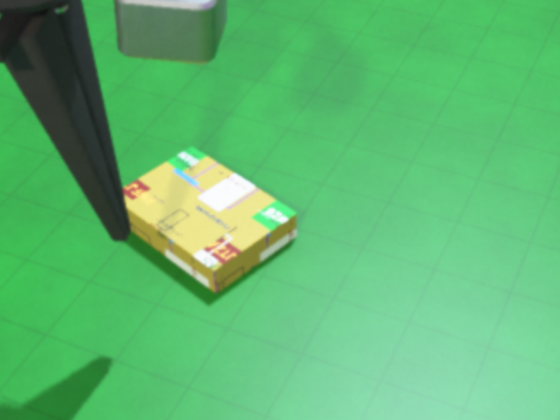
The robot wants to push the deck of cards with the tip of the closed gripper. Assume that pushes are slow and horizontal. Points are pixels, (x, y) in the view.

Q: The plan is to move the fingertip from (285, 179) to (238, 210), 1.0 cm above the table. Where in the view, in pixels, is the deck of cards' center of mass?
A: (203, 215)

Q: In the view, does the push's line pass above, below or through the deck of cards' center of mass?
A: Below it

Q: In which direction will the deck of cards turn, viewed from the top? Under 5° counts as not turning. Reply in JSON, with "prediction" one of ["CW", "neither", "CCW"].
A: {"prediction": "CW"}
